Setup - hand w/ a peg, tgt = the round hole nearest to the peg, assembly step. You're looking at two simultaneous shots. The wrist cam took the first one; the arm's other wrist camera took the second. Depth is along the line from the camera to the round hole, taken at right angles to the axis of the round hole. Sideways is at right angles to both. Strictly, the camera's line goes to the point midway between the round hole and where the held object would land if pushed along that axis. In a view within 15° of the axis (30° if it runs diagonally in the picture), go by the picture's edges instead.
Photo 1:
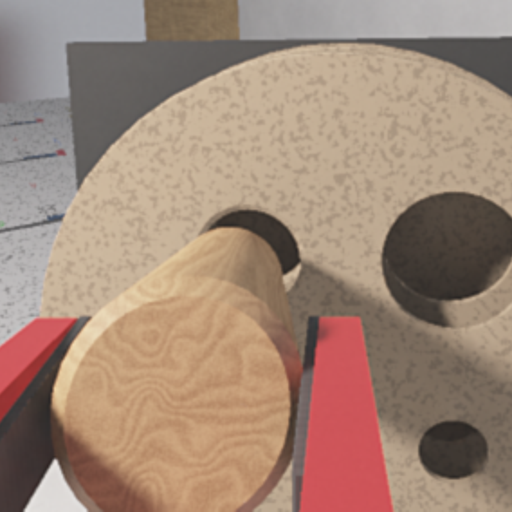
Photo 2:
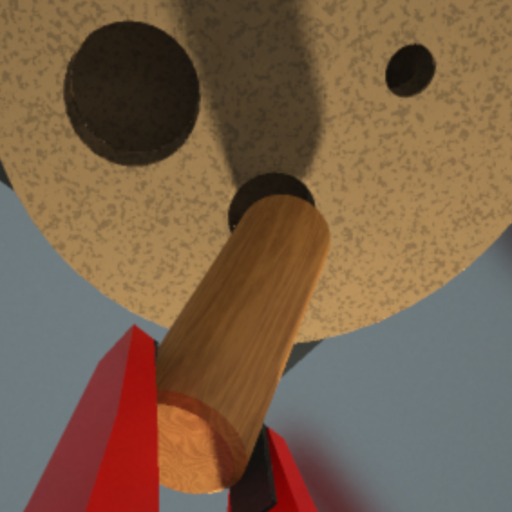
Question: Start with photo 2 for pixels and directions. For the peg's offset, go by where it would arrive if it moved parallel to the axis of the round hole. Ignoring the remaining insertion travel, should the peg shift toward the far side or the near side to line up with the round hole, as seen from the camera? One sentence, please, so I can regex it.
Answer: It should shift toward the near side.

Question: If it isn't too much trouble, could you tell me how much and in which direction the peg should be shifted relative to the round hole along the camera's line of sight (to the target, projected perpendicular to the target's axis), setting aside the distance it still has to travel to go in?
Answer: 2 mm toward the camera

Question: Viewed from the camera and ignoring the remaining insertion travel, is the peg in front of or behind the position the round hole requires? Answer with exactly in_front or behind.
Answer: behind

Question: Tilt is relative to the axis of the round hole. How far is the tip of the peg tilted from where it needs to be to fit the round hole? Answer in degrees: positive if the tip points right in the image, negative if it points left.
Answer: +21°

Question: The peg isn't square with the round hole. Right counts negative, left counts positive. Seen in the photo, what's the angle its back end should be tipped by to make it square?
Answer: -21°

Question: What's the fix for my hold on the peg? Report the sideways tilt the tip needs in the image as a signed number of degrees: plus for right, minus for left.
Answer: -21°

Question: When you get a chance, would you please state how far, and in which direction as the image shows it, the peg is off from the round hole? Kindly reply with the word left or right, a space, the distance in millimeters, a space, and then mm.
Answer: right 2 mm

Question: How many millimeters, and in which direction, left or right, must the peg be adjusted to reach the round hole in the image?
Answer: 2 mm, left

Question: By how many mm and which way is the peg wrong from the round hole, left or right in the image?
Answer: 2 mm right
